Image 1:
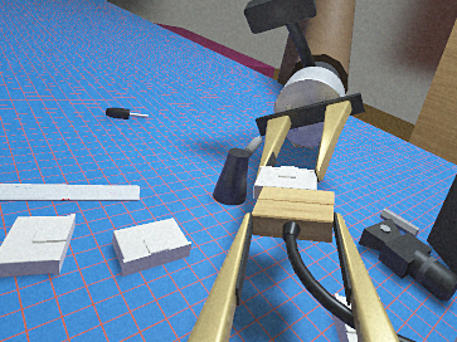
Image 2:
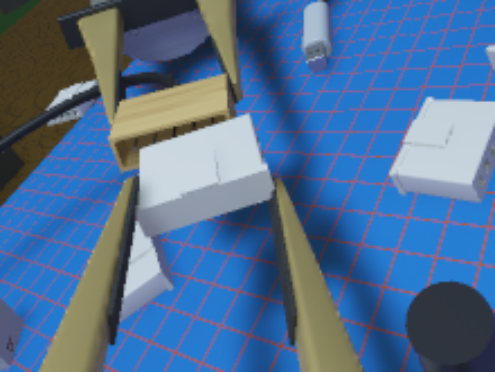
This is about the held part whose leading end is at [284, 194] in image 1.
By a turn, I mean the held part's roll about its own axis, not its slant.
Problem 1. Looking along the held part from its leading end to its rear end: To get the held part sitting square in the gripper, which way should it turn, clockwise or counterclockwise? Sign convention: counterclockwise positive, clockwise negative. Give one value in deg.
19

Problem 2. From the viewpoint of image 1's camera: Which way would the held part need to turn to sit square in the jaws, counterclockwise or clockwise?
Counterclockwise

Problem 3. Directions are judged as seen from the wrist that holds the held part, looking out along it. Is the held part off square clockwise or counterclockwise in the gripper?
Counterclockwise

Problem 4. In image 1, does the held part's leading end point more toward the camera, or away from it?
Toward
